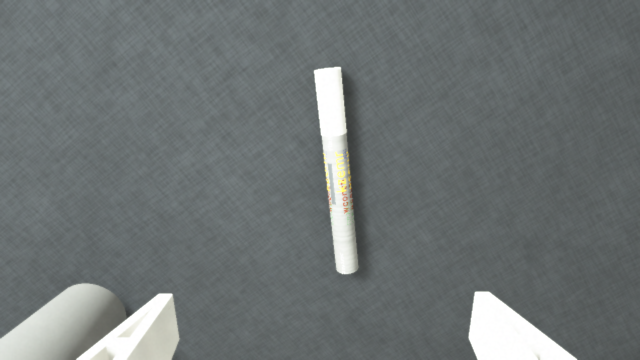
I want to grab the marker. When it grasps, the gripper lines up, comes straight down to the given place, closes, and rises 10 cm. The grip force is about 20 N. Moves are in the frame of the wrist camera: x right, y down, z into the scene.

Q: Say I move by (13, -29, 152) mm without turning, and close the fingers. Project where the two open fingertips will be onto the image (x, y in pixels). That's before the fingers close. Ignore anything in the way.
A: (273, 198) and (407, 197)

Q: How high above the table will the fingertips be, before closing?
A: 8 mm

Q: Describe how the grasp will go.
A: It's held firmly, and lifts cleanly.

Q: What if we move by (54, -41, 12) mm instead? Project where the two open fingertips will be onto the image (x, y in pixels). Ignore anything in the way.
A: (347, 183) and (617, 181)
